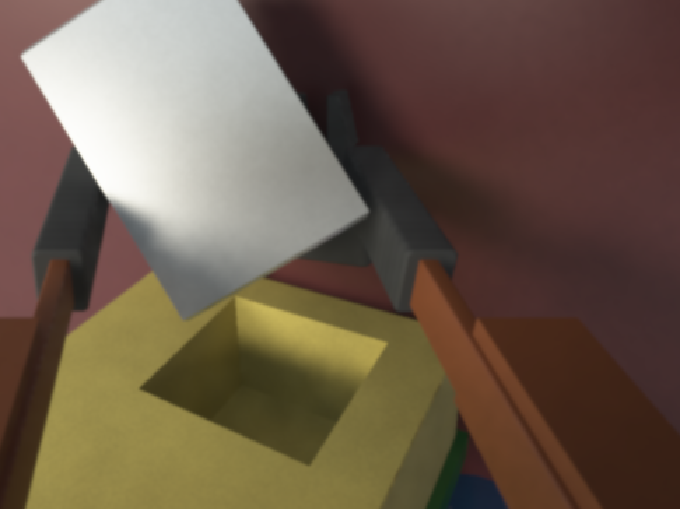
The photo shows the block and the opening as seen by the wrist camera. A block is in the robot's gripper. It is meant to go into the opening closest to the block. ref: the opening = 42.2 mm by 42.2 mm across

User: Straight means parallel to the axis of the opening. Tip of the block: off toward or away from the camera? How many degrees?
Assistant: Toward, 21°
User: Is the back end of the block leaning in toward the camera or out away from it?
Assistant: away
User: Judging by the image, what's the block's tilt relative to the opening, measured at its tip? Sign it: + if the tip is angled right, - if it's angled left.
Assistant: 29°
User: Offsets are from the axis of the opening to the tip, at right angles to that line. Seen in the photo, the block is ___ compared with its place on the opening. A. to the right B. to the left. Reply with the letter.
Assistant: A
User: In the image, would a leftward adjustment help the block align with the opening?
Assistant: Yes
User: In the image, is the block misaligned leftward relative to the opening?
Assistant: No
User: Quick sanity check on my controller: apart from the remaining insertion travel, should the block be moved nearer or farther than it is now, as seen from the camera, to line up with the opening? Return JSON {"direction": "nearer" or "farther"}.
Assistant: {"direction": "farther"}
